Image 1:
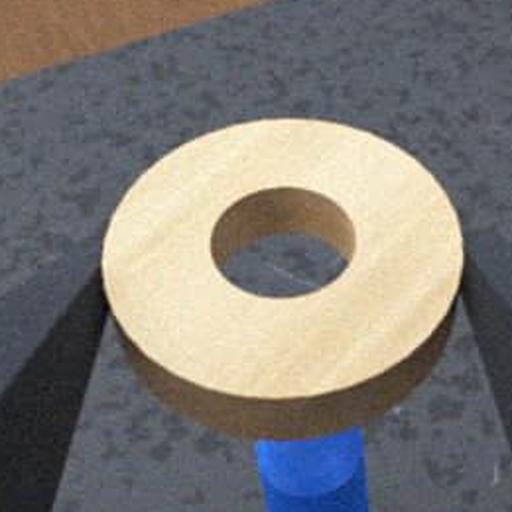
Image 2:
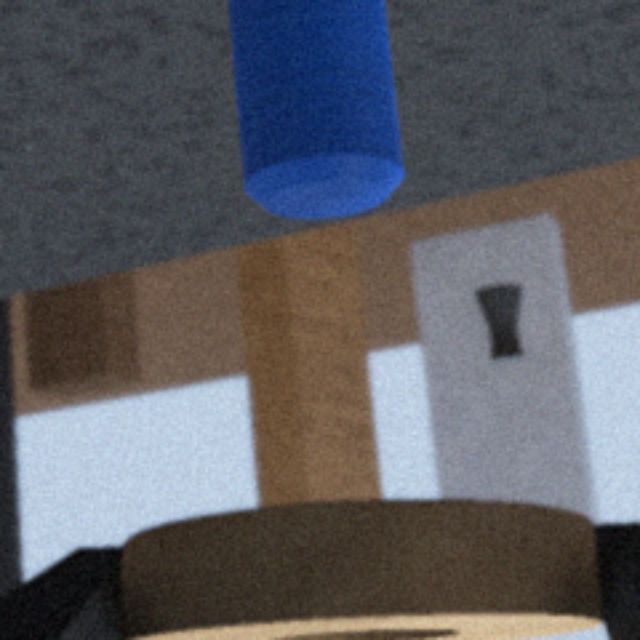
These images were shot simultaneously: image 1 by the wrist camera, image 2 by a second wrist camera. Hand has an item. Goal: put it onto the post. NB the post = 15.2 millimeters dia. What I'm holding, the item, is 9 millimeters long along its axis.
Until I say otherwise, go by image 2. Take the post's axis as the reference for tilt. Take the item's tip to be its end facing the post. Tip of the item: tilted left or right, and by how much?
Right by 4°

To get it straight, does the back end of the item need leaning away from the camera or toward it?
Away from the camera

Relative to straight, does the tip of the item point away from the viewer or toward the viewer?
away
